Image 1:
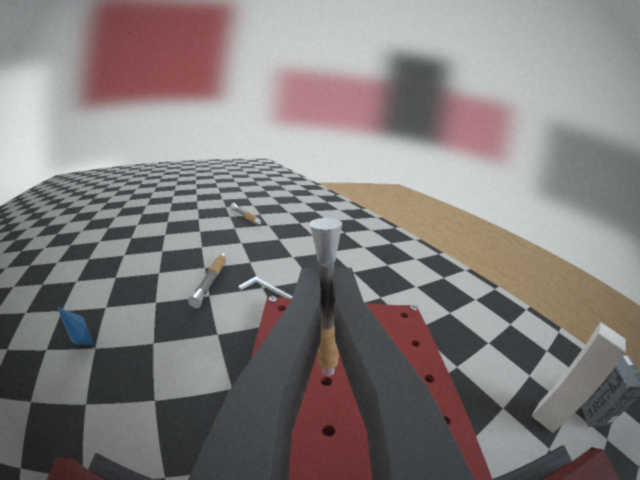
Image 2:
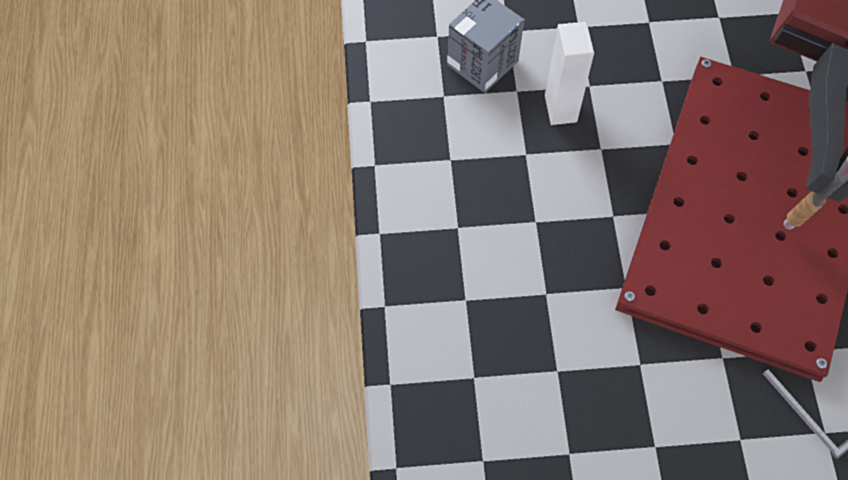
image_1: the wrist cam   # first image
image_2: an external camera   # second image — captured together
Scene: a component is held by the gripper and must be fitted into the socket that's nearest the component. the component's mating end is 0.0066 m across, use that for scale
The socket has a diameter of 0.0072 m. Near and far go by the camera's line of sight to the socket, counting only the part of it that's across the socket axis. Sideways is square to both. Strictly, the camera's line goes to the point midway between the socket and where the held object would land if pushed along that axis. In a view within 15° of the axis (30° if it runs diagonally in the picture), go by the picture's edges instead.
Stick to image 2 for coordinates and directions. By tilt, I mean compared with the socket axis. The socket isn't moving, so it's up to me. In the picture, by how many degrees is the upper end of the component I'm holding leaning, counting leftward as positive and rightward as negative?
-7°
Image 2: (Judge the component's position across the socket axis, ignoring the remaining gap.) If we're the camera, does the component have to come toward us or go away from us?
toward us
